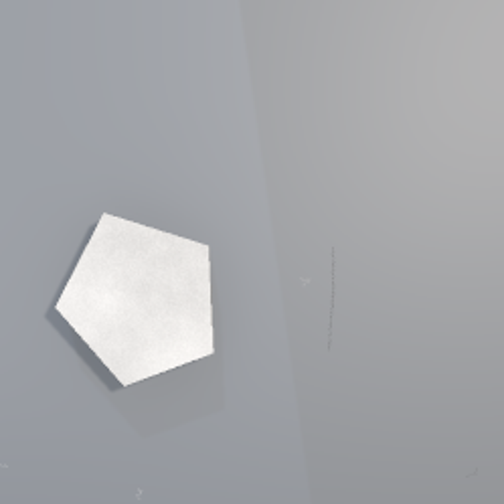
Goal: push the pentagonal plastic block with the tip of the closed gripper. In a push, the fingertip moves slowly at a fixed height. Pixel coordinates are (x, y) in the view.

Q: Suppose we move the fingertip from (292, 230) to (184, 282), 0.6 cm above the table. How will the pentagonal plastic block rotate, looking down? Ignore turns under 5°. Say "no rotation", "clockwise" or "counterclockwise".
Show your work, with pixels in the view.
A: In the view, it goes mostly left.
The center of mass is at (143, 302).
The push's line passes through the center of mass.
Pushing left, through the center of mass, slides it with almost no turn.
Answer: no rotation
